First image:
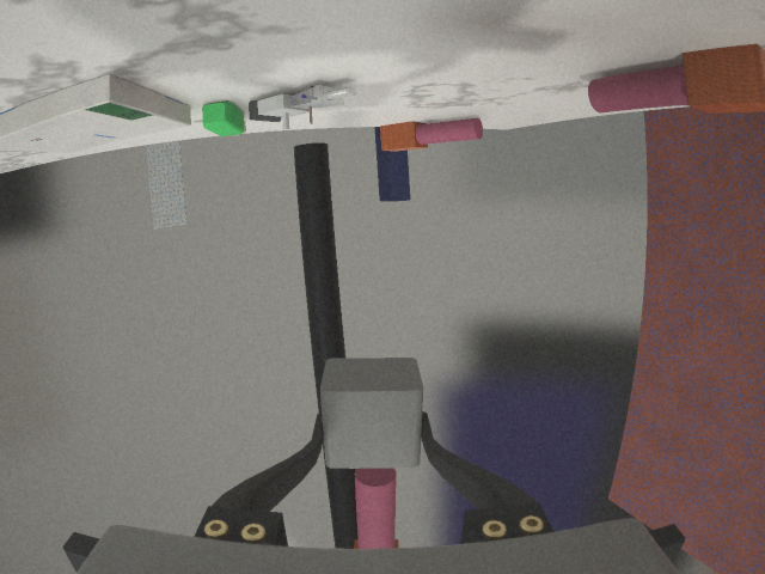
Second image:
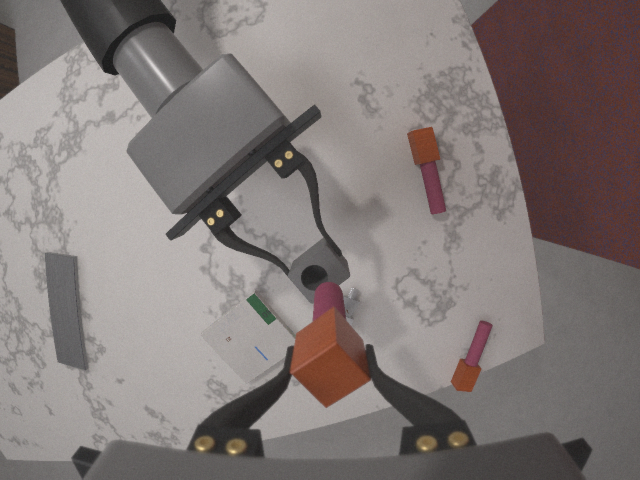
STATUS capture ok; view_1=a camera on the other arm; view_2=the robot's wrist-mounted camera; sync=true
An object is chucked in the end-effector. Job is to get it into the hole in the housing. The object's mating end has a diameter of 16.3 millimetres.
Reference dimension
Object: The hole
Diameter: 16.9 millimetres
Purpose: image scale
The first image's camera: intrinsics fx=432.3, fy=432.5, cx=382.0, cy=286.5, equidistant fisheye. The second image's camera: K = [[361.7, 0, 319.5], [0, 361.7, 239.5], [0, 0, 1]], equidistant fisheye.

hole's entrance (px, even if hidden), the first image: (363, 448)
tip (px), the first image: (375, 473)
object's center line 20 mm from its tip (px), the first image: (375, 509)
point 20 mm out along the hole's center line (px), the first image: (365, 490)
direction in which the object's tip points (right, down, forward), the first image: [0.00, -0.97, -0.25]
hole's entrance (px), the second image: (314, 278)
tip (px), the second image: (328, 295)
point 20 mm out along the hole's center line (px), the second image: (313, 288)
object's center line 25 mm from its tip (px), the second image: (329, 312)
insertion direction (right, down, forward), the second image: [0.02, -0.21, 0.98]
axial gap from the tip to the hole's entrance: 18.6 mm
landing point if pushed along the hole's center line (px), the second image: (328, 284)
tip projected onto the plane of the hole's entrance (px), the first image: (374, 435)

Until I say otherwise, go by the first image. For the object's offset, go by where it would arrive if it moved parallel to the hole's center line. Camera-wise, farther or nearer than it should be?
Farther

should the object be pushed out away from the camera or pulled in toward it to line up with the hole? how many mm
pulled in toward the camera, 8.9 mm

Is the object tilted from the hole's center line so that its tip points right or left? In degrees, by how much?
0 degrees

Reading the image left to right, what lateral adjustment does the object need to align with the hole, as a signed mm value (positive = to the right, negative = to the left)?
-4.1 mm

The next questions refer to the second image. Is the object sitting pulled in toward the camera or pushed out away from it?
Pushed out away from the camera, 4.1 mm.

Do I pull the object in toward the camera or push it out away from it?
Pull it in toward the camera, 4.1 mm.
